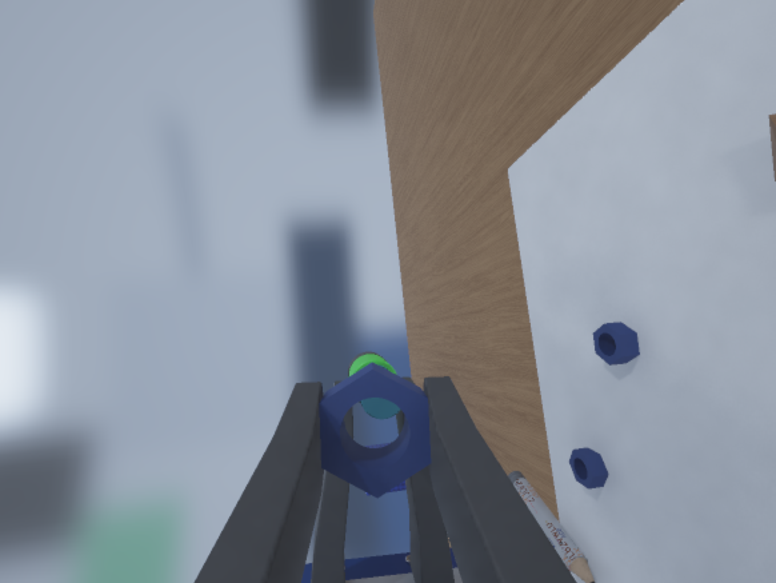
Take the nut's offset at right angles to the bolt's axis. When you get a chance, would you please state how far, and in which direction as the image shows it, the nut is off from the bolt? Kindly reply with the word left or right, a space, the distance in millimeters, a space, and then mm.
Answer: left 5.9 mm

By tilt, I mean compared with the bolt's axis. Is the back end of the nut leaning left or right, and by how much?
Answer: Left, 6°

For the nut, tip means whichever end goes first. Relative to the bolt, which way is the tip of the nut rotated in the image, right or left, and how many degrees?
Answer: Right, 6 degrees

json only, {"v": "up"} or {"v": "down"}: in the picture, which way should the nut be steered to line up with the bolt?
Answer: {"v": "down"}

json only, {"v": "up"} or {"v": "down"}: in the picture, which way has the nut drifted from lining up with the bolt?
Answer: {"v": "up"}

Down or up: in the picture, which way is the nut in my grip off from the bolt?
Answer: up
